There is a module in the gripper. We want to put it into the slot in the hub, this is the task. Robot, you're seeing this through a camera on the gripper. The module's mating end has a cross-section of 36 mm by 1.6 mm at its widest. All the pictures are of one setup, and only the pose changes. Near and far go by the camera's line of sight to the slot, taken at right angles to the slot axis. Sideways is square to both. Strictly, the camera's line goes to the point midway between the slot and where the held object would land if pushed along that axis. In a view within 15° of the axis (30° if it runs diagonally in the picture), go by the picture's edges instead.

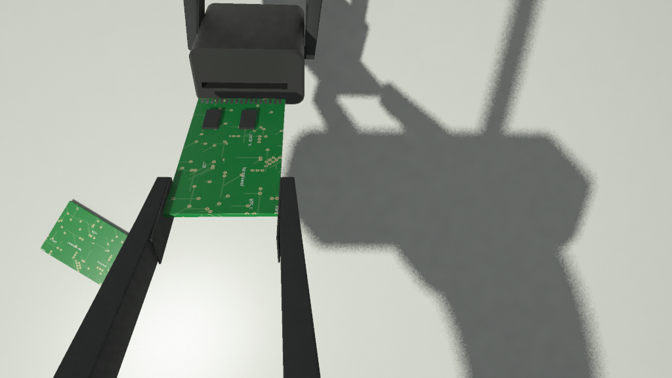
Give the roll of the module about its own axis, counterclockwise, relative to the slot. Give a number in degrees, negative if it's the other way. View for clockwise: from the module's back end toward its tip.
0

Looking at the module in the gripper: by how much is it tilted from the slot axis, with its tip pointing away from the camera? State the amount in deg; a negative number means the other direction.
0

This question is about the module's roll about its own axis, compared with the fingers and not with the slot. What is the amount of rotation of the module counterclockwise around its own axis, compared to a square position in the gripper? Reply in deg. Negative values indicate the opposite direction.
0

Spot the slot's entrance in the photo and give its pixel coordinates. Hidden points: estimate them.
(244, 85)

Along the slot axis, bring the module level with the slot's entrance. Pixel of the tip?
(244, 85)

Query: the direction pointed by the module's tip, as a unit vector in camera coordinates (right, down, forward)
[-0.05, -0.69, 0.72]

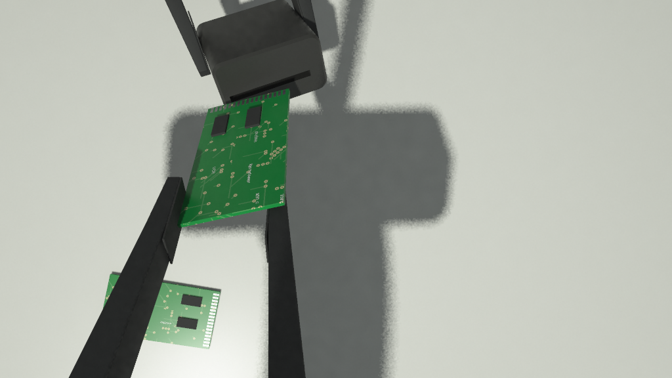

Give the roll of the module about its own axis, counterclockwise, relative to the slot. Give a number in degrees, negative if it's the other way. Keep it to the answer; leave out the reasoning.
5

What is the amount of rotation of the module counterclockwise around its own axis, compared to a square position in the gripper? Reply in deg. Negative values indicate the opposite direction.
17

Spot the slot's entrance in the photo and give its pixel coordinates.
(271, 85)

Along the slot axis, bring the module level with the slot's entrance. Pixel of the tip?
(244, 91)

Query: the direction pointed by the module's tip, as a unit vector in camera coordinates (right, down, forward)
[-0.05, -0.69, 0.72]

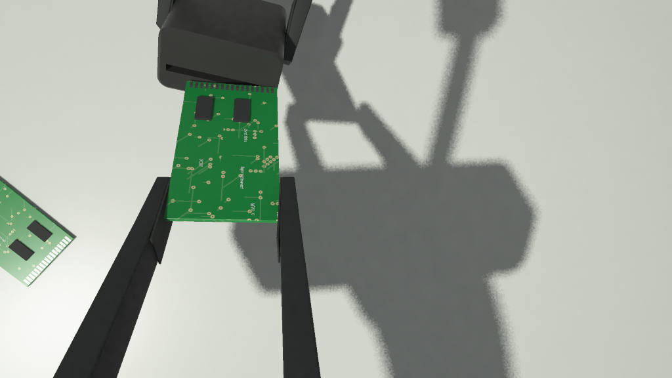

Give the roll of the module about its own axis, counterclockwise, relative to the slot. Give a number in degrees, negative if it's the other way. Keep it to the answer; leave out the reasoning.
7

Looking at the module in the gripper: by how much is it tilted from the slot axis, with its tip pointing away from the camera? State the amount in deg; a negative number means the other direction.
-7

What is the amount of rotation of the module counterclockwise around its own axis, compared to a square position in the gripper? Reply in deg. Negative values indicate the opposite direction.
-7

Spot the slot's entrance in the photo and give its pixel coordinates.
(213, 77)

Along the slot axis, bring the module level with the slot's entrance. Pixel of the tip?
(233, 83)

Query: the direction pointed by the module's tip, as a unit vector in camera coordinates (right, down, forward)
[-0.09, -0.79, 0.61]

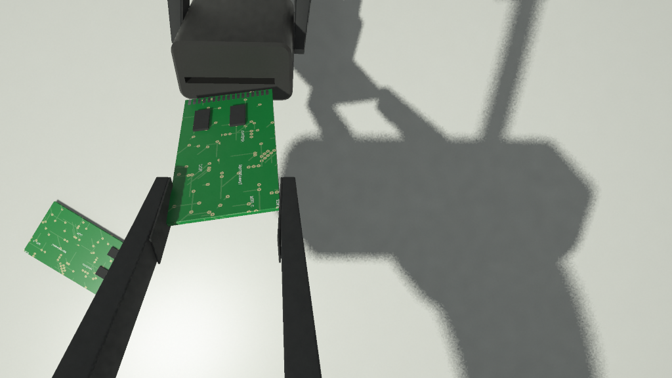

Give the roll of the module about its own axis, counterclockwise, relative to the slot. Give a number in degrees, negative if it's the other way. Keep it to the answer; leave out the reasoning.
6

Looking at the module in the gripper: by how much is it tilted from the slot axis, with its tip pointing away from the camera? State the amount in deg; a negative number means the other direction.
-1

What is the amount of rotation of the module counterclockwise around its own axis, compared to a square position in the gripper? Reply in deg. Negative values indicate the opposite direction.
6

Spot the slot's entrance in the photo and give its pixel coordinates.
(230, 80)

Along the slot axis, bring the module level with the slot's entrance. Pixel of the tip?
(230, 88)

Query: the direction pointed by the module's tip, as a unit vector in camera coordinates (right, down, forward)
[-0.13, -0.72, 0.68]

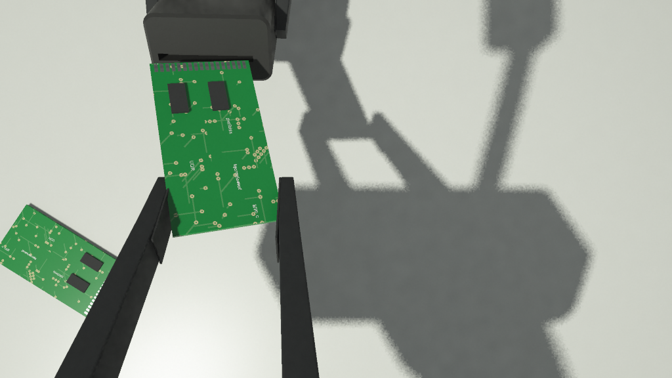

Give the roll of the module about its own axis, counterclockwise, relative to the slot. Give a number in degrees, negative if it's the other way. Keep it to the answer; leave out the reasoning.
-9

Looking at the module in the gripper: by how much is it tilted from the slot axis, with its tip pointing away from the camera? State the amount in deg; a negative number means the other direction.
-21

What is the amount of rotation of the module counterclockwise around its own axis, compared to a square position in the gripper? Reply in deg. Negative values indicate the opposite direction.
-12

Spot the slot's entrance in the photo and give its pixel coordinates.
(206, 57)

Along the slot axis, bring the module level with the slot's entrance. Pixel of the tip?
(205, 51)

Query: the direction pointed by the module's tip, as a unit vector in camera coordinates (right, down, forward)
[-0.25, -0.91, 0.34]

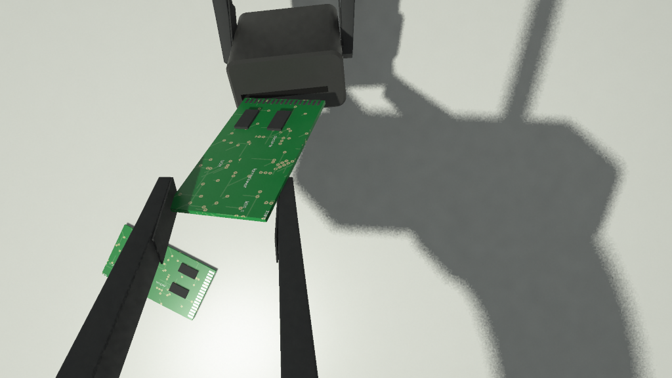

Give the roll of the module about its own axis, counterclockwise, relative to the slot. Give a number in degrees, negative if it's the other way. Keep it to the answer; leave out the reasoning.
3

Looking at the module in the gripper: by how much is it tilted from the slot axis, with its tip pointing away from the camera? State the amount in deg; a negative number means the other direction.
-3

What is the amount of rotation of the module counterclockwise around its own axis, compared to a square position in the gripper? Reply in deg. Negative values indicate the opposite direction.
11

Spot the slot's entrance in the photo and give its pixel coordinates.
(284, 93)

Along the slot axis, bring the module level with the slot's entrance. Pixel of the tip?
(284, 93)

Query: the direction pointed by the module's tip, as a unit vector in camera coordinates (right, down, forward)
[0.26, -0.68, 0.69]

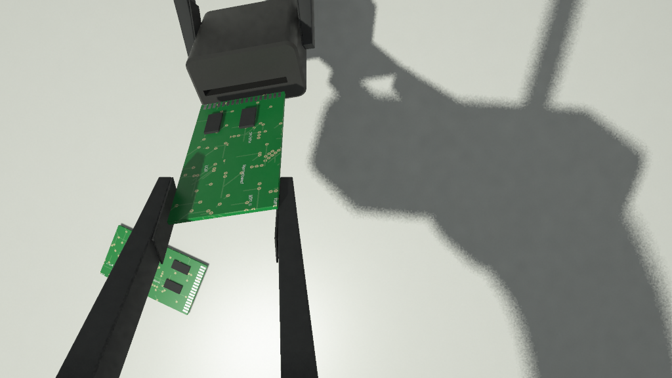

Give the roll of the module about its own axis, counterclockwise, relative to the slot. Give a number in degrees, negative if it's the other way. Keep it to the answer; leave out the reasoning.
0

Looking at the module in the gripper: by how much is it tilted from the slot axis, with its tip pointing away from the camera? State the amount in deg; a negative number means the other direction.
0

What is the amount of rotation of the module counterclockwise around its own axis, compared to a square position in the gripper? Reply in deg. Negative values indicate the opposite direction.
12

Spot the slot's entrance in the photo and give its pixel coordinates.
(245, 86)

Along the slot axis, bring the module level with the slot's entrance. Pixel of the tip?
(245, 86)

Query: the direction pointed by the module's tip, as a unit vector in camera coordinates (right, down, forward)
[-0.05, -0.69, 0.72]
